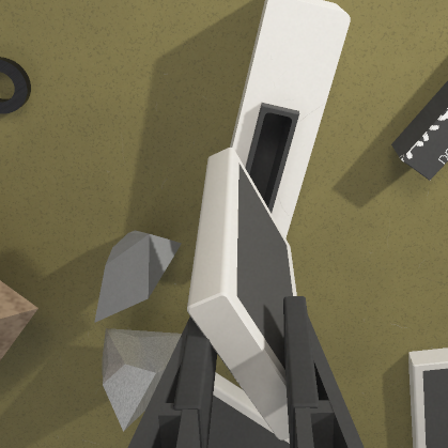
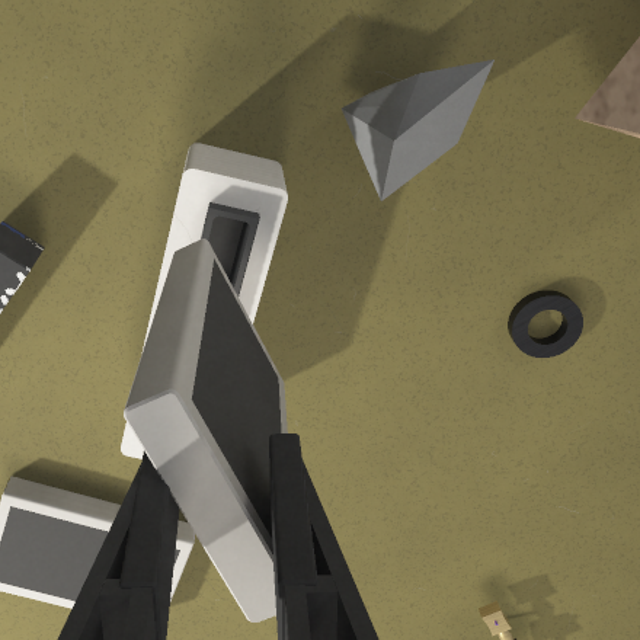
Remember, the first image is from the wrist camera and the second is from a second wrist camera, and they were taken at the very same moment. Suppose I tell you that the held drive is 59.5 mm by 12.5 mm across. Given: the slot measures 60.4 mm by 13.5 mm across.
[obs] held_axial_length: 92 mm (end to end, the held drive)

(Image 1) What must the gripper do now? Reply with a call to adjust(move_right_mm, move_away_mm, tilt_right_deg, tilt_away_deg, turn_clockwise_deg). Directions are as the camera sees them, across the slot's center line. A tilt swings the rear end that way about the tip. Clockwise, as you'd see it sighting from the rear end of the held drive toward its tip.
adjust(6.3, -4.0, -2, -3, 40)
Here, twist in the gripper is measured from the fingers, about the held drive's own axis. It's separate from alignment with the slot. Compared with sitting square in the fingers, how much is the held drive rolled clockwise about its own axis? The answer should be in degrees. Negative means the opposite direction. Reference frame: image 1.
-25.2
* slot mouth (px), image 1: [264, 171]
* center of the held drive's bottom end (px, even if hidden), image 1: [250, 204]
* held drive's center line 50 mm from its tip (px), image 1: [252, 277]
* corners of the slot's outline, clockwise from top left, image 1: [265, 111], [293, 117], [263, 226], [237, 220]
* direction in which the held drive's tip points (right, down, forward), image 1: [-0.03, -0.39, 0.92]
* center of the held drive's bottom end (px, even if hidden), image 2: [230, 320]
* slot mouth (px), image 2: [213, 293]
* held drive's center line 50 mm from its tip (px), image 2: [223, 403]
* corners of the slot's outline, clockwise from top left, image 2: [214, 214], [251, 223], [213, 366], [178, 359]
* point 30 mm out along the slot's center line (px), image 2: [211, 335]
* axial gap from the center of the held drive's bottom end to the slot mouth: 27.5 mm
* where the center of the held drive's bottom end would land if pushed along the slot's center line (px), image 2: [230, 283]
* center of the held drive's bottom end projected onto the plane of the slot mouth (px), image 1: [251, 178]
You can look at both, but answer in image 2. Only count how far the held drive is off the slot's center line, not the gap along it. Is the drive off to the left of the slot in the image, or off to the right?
It's off to the right.
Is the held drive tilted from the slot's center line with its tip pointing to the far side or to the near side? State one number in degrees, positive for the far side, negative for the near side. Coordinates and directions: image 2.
3.3
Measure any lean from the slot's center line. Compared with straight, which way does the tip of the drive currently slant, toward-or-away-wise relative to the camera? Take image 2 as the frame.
Away from the camera
